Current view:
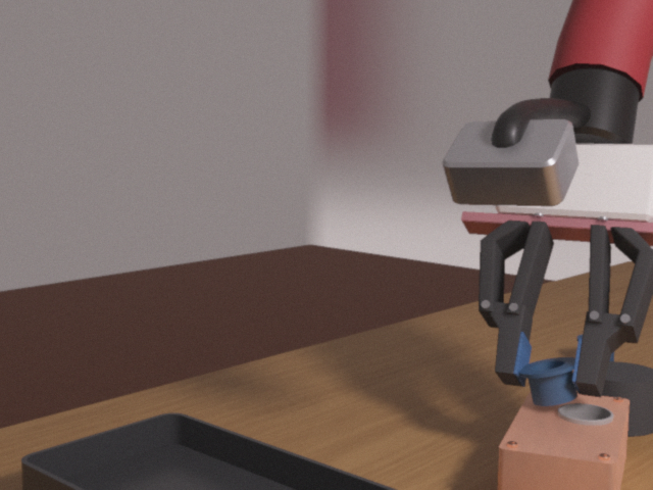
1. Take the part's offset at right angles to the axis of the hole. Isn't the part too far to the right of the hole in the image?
No
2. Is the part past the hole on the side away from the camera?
Yes
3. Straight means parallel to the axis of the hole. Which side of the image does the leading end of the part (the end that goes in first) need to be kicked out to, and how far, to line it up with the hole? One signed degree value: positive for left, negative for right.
14°
